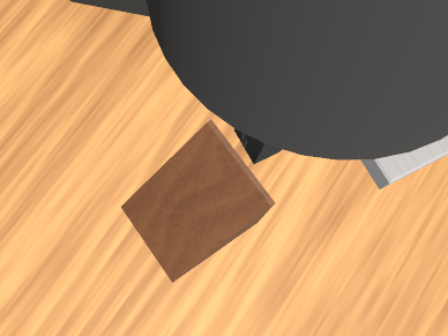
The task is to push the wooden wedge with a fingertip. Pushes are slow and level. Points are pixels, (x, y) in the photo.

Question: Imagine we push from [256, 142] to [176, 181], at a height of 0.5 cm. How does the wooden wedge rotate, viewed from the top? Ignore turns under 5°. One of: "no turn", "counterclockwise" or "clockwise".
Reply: counterclockwise
